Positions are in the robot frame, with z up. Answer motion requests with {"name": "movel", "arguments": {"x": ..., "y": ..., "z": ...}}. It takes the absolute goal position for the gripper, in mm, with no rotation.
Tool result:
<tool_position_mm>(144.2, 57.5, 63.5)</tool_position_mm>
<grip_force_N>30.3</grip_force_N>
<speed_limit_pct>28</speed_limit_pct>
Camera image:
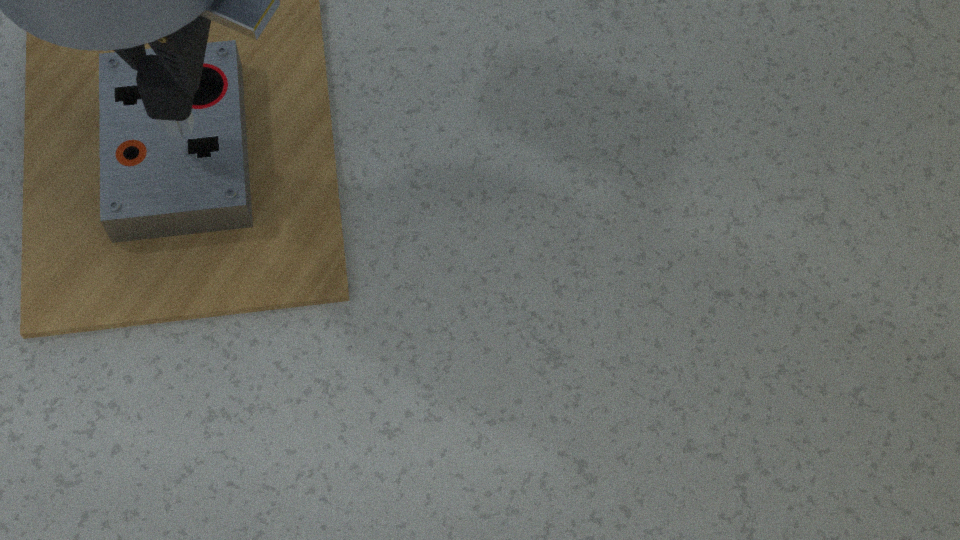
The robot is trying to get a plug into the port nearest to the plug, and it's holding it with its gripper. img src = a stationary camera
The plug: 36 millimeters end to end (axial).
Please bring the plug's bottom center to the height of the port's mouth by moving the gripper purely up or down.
{"name": "movel", "arguments": {"x": 144.2, "y": 57.5, "z": 51.9}}

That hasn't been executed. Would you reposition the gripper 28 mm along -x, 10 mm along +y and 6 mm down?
{"name": "movel", "arguments": {"x": 116.2, "y": 67.5, "z": 57.5}}
